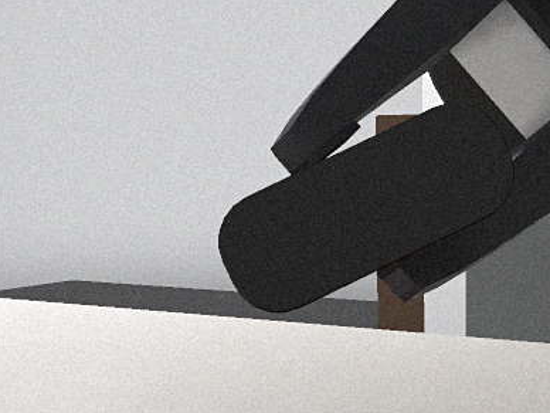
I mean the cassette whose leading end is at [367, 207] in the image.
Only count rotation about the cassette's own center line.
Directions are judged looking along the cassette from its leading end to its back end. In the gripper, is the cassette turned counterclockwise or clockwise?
Clockwise
